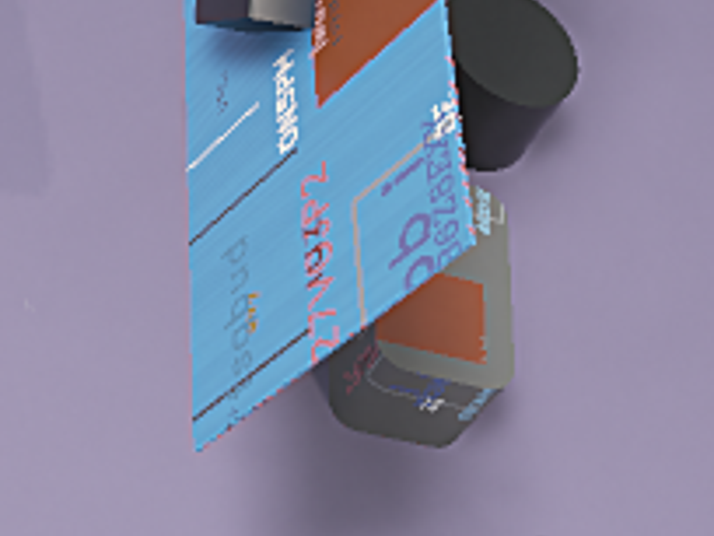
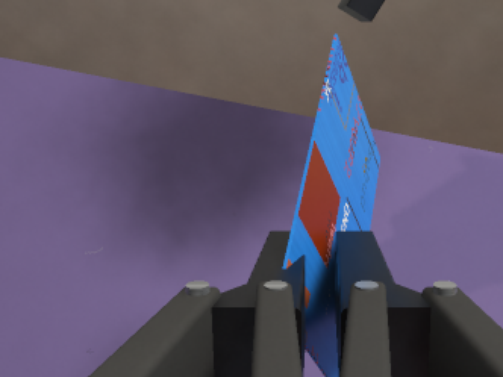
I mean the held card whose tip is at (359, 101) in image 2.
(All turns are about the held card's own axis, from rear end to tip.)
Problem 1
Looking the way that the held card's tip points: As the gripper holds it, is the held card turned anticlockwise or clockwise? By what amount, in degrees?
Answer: anticlockwise, 17°
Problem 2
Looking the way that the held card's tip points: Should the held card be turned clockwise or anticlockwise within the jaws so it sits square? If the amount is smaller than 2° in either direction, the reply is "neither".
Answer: clockwise
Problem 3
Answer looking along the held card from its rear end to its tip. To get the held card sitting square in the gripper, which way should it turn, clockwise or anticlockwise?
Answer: clockwise
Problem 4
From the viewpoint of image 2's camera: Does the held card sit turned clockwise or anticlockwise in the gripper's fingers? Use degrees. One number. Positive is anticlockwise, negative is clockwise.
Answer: 17
